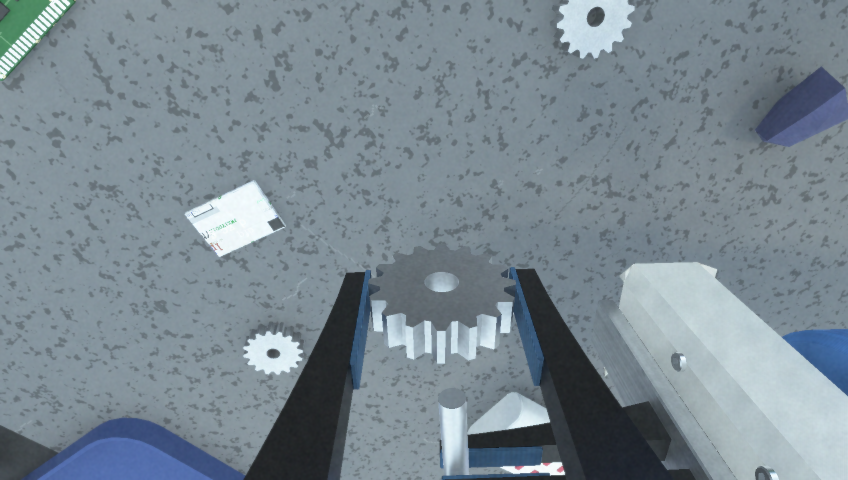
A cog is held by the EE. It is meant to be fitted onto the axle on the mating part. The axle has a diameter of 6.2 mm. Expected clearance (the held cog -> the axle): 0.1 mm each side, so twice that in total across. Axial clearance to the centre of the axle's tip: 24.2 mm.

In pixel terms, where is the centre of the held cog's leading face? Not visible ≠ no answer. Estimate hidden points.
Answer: (441, 311)

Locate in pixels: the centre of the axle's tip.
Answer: (452, 398)

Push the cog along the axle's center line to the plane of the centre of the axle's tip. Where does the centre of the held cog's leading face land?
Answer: (447, 402)

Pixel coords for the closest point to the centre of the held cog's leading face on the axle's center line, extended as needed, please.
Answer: (446, 307)

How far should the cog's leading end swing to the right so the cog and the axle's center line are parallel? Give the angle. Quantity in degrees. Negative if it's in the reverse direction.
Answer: 3

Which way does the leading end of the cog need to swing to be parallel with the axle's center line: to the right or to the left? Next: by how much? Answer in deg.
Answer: 3° right

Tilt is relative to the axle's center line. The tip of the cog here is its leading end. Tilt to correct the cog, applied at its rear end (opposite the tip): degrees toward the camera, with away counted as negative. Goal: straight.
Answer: -4°

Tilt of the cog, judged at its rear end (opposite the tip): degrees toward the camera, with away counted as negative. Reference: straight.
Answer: 4°

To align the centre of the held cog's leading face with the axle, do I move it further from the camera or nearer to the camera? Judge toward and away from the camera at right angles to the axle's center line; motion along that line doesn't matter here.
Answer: Further
